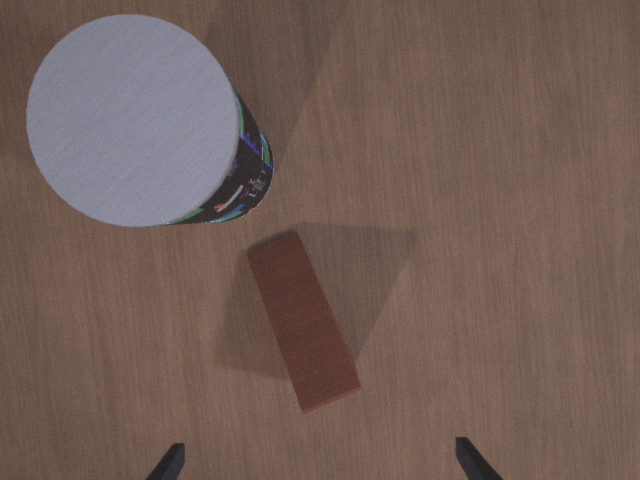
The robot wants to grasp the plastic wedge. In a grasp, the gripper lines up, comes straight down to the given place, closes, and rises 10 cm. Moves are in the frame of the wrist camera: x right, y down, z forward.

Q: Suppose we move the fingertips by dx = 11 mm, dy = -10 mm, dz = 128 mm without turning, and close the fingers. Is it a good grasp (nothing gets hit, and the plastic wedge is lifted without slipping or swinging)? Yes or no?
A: Yes
